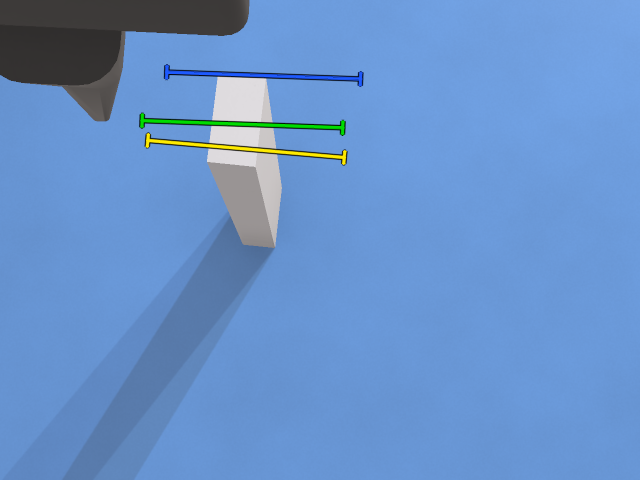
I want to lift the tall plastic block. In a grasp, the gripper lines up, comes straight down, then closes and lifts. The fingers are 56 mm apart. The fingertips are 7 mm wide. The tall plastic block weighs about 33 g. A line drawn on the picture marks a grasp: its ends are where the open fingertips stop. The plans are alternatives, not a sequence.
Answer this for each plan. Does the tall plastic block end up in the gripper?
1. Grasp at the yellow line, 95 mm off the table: Yes
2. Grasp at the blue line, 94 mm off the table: No
